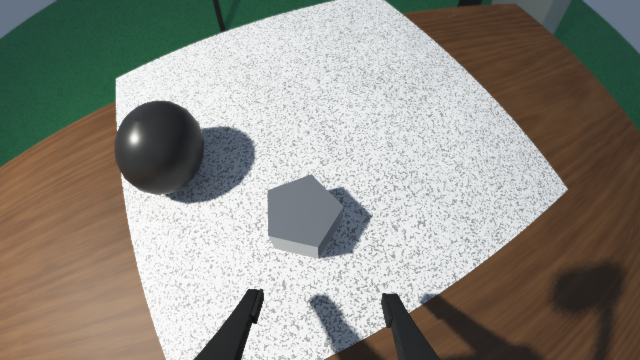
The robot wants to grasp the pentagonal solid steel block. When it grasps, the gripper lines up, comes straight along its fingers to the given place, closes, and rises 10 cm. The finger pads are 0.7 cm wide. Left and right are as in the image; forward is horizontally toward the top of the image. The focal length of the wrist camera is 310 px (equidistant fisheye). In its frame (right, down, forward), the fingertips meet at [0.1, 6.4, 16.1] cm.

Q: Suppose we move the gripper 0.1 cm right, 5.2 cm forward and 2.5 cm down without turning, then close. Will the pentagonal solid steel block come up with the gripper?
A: No.

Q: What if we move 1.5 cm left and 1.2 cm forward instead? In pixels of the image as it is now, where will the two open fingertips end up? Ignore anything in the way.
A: [239, 271] and [354, 277]

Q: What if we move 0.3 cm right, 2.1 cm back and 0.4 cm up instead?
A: [266, 330] and [389, 334]
